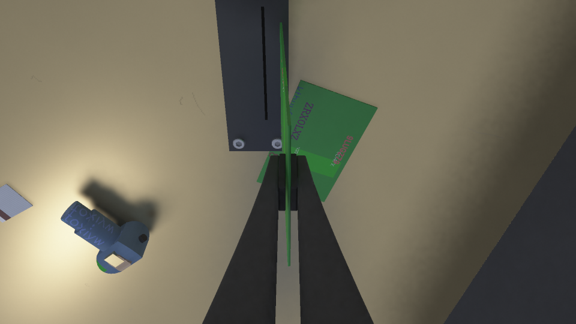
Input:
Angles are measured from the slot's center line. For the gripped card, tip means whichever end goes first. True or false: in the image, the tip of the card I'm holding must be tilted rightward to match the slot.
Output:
True
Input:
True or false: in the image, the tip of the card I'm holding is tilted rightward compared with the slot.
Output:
False
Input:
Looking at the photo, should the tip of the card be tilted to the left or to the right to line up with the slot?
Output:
To the right.
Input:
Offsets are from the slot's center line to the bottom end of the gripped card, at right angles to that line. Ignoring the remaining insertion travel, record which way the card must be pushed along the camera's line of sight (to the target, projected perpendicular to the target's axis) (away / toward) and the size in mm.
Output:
Toward, 4.8 mm
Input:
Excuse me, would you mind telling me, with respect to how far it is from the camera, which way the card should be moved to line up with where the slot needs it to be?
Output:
Nearer the camera
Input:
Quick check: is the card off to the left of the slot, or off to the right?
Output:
It's off to the right.
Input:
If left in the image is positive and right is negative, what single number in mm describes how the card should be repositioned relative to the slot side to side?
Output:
+8.1 mm
